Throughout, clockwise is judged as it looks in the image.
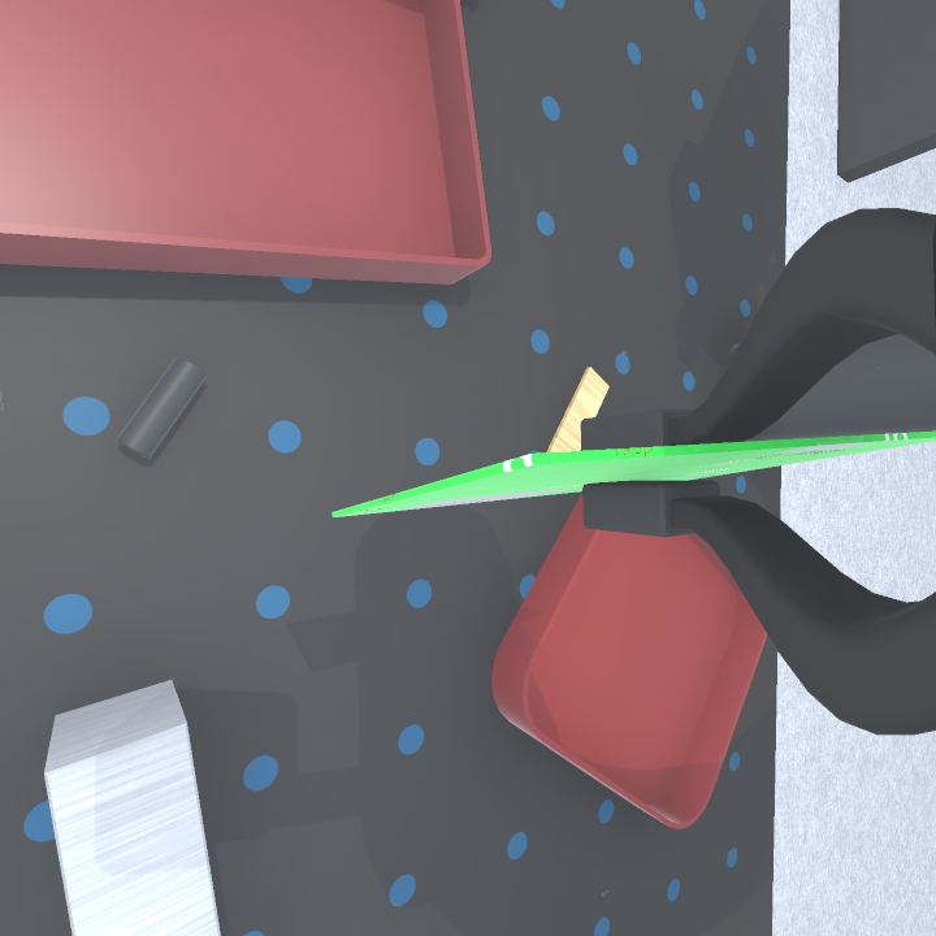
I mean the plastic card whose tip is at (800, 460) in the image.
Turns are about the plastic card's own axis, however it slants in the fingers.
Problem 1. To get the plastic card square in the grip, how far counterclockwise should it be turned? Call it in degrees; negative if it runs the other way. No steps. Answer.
-7.8
